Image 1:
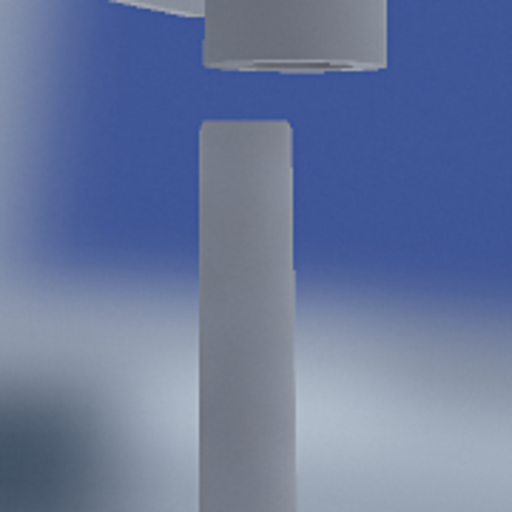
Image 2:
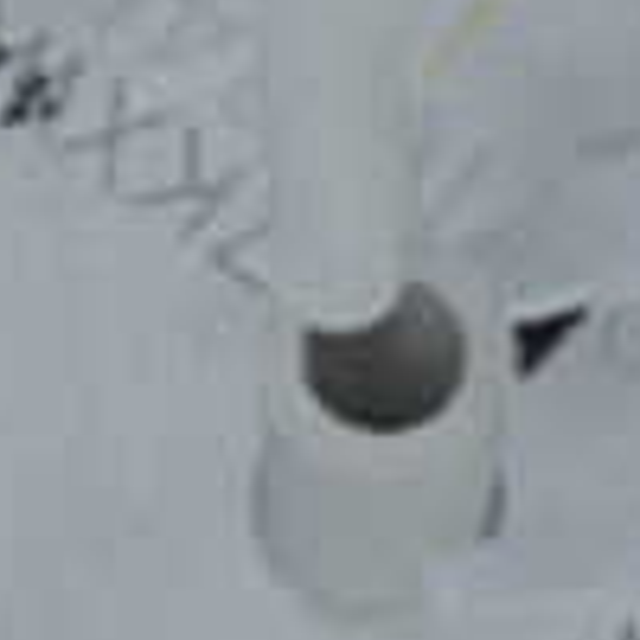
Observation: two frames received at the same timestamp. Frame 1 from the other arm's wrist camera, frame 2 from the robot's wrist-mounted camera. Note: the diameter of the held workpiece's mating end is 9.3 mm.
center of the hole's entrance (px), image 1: [295, 66]
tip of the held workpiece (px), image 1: [245, 120]
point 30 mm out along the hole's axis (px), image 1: [294, 385]
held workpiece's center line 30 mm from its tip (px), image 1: [247, 441]
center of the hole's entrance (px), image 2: [383, 352]
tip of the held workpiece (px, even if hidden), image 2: [339, 269]
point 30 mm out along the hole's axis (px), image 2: [390, 196]
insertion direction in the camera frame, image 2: [0.01, 0.41, 0.91]
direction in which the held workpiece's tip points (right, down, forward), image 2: [0.01, 0.39, 0.92]
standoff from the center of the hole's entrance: 5.4 mm
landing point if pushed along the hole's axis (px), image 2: [339, 295]
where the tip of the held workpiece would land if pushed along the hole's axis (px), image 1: [246, 67]

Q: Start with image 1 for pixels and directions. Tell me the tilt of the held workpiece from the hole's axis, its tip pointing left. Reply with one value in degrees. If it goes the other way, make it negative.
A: 1

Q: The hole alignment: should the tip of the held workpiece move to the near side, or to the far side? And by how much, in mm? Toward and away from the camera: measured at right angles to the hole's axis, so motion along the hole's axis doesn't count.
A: near side, 1.7 mm

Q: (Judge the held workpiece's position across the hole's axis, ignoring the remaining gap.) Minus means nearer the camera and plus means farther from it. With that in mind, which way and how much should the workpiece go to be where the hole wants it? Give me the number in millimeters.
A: -1.7 mm

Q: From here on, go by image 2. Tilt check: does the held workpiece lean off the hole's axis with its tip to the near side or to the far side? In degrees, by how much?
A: far side, 1°
